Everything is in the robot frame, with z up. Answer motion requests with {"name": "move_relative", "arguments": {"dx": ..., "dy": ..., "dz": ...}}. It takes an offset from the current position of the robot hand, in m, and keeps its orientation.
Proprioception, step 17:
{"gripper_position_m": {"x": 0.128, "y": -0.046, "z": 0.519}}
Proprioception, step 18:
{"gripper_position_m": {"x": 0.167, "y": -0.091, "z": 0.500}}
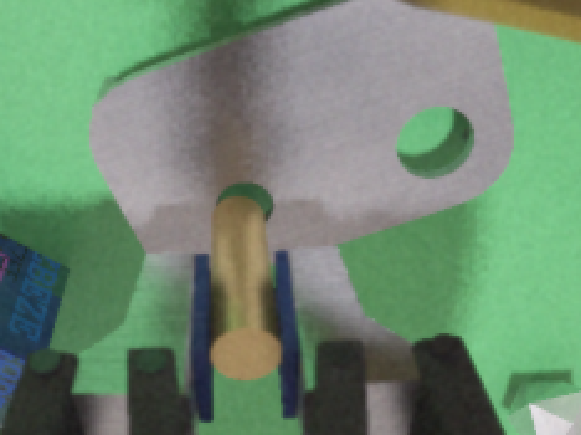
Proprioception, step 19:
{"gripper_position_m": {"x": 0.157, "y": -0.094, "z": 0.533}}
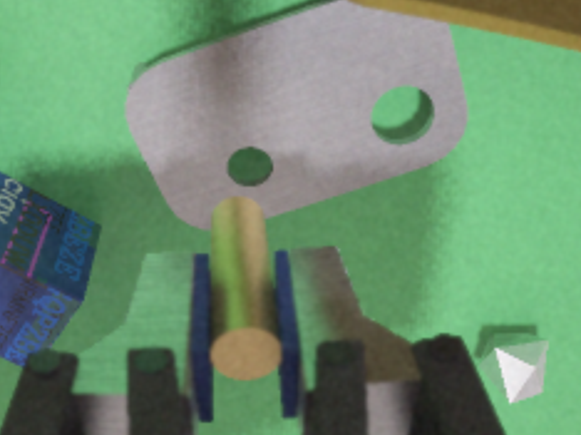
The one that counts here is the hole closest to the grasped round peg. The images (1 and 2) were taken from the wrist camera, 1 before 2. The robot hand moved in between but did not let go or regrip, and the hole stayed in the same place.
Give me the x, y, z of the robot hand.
{"x": 0.157, "y": -0.094, "z": 0.533}

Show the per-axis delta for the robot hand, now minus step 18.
{"x": -0.010, "y": -0.003, "z": 0.033}
